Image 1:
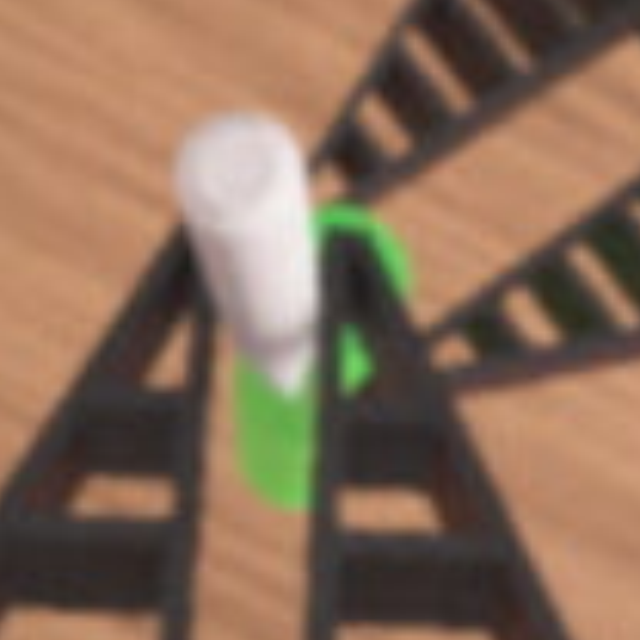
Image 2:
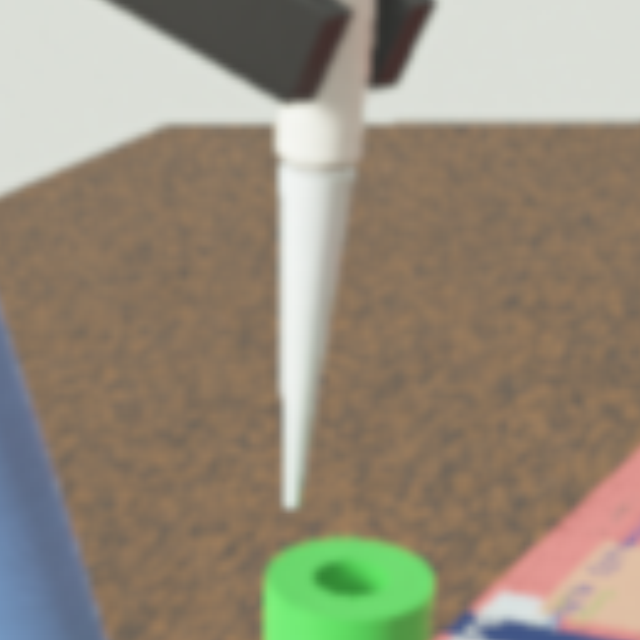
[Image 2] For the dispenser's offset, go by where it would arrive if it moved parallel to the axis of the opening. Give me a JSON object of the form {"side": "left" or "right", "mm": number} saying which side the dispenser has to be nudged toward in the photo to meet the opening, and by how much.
{"side": "right", "mm": 4.7}

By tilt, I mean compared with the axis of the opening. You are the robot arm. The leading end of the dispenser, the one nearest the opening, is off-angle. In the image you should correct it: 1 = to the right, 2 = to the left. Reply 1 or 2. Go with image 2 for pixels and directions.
1

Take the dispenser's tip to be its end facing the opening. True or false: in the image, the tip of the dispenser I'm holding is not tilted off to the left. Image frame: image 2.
False

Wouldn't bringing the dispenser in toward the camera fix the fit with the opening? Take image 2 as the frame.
Yes

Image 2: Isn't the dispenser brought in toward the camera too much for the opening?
No

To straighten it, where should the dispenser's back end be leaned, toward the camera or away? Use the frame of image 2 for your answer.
It should be leaned toward the camera.

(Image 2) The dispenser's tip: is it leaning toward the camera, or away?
toward

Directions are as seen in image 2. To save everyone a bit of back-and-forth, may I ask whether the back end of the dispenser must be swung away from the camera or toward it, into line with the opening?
Toward
